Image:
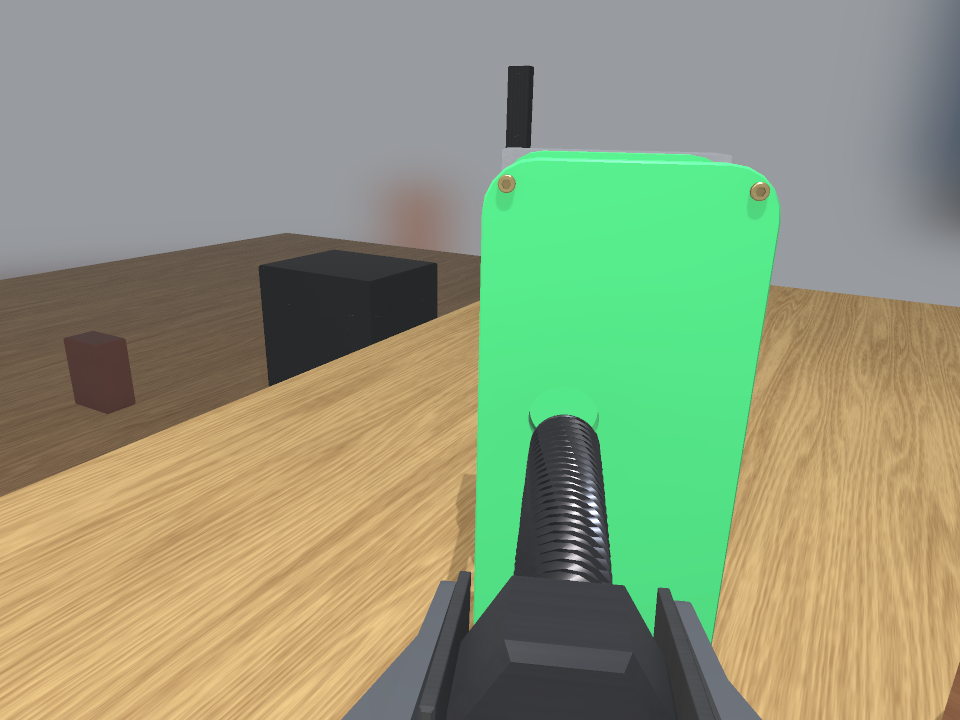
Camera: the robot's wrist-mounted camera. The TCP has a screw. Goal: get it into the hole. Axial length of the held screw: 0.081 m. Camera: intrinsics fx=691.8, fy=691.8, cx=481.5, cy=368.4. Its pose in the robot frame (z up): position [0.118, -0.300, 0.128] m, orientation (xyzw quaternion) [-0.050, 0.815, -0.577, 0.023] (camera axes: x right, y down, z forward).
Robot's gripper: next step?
It's lined up and straight, so guide it straight in.

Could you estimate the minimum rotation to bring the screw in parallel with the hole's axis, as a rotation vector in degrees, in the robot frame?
[0, 0, 0]

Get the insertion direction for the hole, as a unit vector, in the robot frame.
[0.00, -1.00, 0.00]

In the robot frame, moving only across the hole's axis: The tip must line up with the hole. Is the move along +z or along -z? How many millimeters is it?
0.0 mm

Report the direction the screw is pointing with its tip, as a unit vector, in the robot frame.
[-0.01, -1.00, 0.00]

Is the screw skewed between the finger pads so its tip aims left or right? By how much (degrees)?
0°

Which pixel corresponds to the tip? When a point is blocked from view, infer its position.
[564, 445]

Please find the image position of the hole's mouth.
[563, 419]

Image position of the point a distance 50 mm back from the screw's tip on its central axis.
[562, 580]

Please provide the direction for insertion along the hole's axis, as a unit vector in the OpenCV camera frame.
[0.11, -0.33, 0.94]

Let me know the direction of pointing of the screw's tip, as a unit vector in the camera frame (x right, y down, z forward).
[0.12, -0.33, 0.94]

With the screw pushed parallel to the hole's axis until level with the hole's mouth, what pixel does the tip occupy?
[564, 419]

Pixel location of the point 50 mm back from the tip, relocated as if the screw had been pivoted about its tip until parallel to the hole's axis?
[565, 581]
